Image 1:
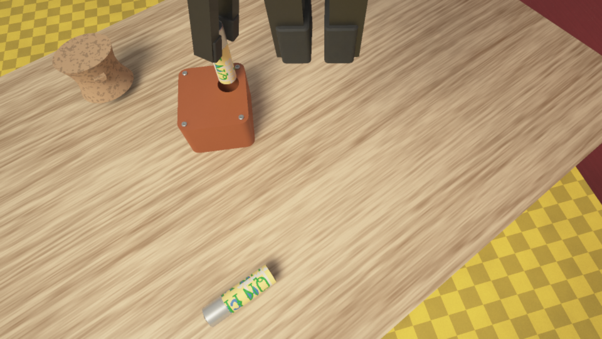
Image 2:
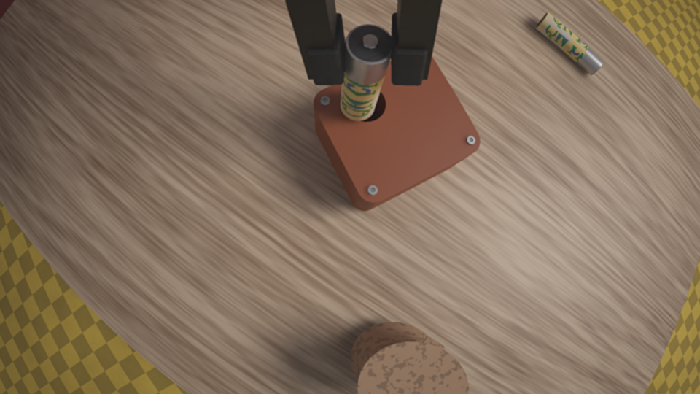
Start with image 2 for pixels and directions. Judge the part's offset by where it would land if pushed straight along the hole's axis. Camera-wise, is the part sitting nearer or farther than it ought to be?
nearer
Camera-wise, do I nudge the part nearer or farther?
farther
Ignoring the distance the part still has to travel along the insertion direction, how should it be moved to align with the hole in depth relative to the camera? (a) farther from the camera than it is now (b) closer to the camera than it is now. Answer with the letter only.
a
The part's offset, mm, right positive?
-3.3 mm
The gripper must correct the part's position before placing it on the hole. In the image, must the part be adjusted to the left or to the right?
To the right
